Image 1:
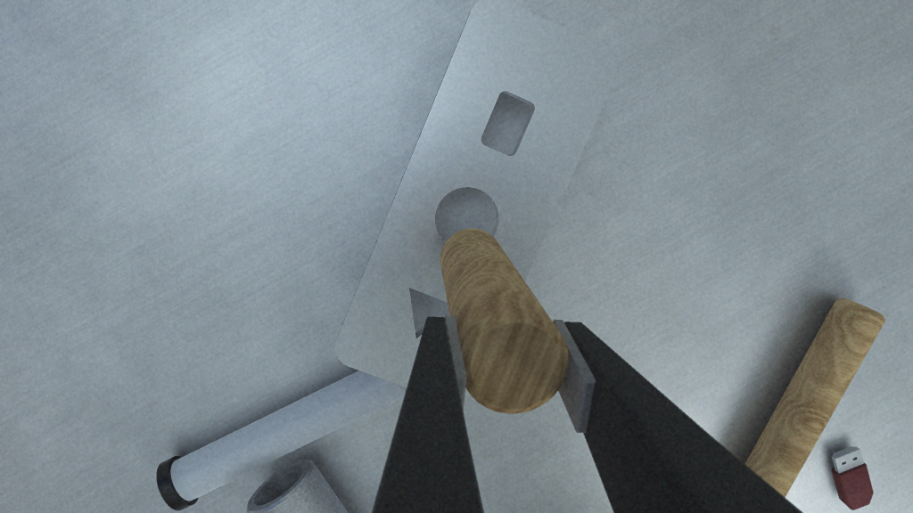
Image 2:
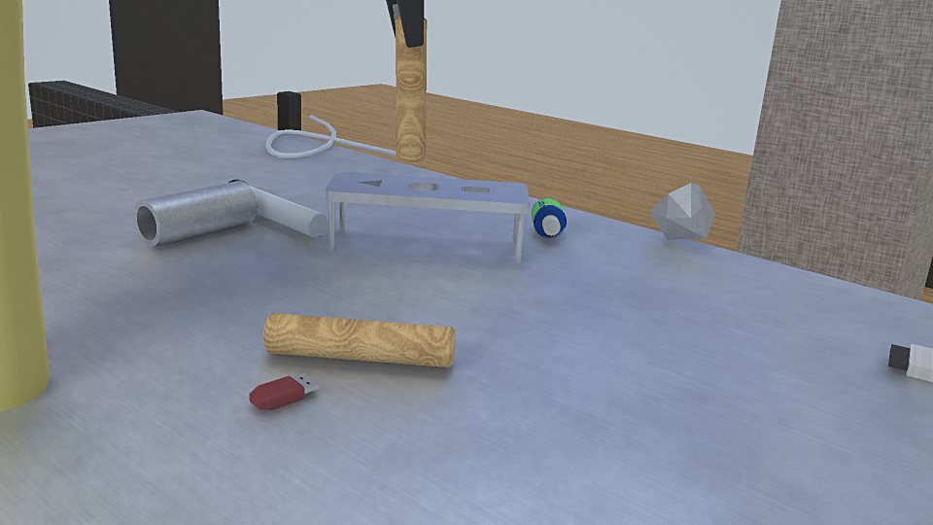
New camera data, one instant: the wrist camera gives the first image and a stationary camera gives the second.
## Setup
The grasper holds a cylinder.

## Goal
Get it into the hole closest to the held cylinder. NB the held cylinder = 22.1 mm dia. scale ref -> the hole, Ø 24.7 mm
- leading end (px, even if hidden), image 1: [471, 258]
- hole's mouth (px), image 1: [467, 219]
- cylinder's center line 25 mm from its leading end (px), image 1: [477, 274]
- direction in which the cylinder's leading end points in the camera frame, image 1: [-0.06, -0.21, 0.98]
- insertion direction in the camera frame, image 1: [-0.09, -0.18, 0.98]
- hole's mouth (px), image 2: [424, 186]
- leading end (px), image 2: [410, 159]
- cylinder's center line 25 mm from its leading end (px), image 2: [411, 126]
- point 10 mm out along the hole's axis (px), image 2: [425, 173]
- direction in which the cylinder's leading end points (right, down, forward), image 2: [-0.02, 0.95, 0.32]
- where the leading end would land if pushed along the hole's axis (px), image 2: [409, 186]
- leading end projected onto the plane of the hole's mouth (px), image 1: [464, 248]
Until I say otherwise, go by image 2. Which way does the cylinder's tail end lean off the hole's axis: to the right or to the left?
left
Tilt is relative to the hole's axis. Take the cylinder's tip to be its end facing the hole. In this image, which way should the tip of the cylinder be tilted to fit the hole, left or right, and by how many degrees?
Left, 2 degrees
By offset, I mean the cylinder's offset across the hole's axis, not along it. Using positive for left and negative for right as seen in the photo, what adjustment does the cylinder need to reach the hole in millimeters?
-11.0 mm
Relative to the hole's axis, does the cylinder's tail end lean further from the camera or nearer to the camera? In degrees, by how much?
1° further
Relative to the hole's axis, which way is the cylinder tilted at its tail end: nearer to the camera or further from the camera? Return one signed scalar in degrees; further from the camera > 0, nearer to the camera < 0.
1
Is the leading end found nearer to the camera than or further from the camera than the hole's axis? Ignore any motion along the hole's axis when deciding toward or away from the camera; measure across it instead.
nearer
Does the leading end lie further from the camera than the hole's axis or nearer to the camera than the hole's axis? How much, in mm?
2.9 mm nearer
